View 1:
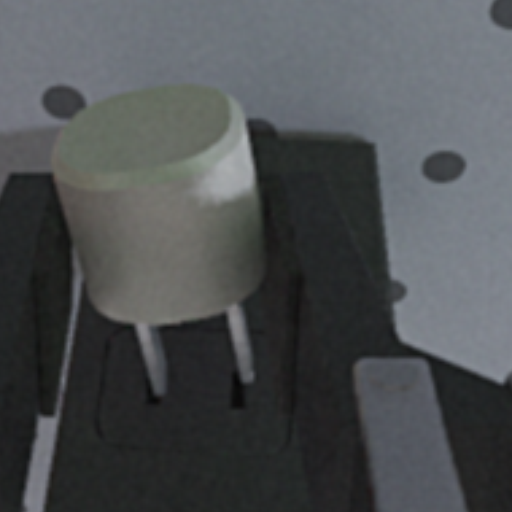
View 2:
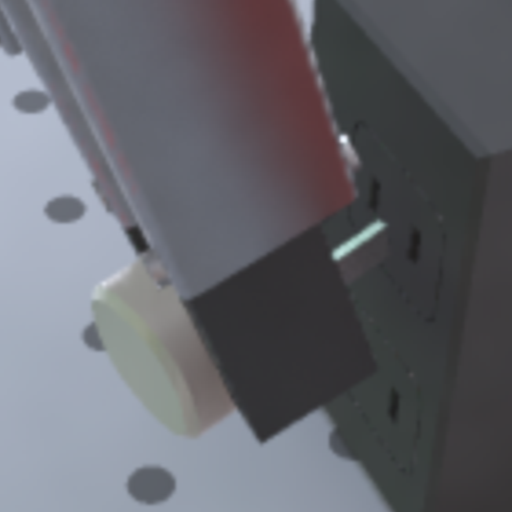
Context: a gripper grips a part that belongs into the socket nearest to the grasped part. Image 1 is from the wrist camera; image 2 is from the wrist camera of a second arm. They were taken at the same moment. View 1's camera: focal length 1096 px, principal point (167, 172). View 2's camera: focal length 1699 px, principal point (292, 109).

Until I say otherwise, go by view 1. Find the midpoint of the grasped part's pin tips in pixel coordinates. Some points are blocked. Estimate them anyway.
(204, 375)
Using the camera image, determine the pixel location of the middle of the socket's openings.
(195, 386)
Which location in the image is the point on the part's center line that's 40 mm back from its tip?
(148, 139)
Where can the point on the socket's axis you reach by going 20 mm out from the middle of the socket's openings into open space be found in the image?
(197, 298)
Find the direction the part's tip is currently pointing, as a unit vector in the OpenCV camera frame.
[0.19, 0.84, 0.50]
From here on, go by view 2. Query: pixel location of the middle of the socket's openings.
(393, 221)
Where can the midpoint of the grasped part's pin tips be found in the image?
(359, 216)
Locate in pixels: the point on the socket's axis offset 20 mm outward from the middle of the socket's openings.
(277, 257)
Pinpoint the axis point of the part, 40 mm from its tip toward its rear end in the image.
(148, 360)
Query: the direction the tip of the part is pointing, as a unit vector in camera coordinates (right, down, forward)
[0.77, -0.49, 0.40]
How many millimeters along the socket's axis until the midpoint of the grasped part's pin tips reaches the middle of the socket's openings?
5.5 mm
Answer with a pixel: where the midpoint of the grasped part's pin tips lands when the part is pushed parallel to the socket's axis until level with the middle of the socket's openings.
(390, 206)
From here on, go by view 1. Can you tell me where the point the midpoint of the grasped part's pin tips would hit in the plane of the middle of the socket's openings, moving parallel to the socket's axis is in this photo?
(203, 398)
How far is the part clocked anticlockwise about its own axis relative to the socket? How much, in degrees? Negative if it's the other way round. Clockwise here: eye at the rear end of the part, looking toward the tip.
+4
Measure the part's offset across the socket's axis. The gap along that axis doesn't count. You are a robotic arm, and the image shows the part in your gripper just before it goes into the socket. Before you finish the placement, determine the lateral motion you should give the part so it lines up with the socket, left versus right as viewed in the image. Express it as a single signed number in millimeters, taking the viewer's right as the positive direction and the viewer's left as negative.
-1.3 mm
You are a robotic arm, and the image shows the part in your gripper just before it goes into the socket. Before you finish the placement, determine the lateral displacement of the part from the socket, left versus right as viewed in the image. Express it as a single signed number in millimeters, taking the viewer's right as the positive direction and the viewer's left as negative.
+1.3 mm
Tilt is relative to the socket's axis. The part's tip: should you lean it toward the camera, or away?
away
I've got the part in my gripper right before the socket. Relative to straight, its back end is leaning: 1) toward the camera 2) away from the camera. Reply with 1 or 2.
2
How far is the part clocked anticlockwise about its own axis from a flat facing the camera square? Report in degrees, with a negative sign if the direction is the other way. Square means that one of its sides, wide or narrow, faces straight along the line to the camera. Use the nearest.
-8
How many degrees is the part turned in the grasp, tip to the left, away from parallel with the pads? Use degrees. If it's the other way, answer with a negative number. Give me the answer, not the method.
-11
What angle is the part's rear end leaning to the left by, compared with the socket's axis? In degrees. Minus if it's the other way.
+12
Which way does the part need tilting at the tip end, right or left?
Left
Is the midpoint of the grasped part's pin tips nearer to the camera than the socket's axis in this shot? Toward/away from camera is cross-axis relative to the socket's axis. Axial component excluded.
yes
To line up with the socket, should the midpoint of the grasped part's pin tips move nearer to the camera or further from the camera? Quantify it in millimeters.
further, 2.0 mm
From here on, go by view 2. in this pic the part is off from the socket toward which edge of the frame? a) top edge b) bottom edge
a
